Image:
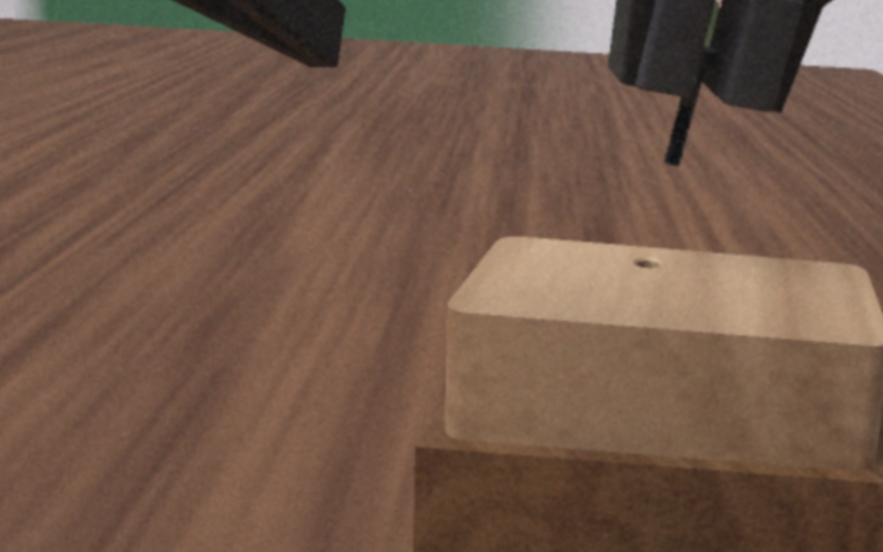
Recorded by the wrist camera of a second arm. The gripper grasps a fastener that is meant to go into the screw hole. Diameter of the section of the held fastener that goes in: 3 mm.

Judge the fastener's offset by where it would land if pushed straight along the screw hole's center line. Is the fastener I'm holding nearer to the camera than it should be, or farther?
It's farther than it should be.

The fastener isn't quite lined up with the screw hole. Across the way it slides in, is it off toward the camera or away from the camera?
away

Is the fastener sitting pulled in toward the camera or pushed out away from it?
Pushed out away from the camera, 4 mm.

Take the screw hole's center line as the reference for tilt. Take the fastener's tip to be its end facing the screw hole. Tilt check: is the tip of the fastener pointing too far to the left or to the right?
left

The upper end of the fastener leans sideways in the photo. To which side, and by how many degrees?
Right, 10°

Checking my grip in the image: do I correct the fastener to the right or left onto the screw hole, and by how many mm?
Left, 3 mm

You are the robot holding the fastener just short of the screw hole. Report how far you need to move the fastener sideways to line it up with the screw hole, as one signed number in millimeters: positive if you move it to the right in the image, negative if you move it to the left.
-3 mm

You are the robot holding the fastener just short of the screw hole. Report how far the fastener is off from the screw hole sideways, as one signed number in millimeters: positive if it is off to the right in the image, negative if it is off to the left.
+3 mm
